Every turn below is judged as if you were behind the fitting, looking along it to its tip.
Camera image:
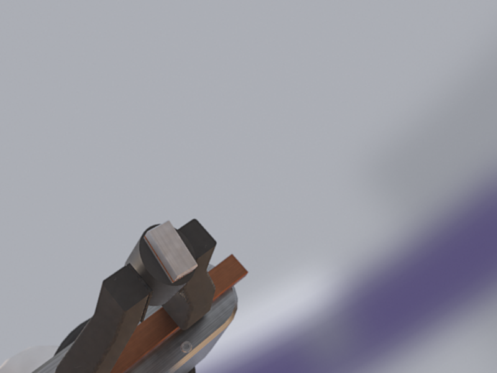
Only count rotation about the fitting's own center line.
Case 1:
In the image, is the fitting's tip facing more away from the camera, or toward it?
toward
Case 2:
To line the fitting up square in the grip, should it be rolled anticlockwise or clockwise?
clockwise
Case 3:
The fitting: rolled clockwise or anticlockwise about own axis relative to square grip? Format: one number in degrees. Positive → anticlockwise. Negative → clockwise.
5
